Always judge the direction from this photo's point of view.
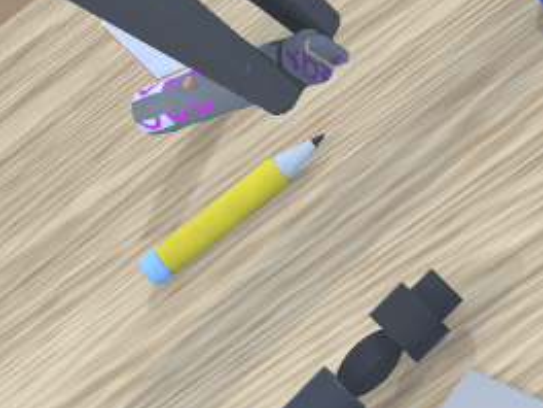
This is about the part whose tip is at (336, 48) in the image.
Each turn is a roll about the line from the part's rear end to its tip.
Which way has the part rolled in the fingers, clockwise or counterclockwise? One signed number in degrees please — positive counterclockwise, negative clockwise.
17
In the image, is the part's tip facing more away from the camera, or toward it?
Toward
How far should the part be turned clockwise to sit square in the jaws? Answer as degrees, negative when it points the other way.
17
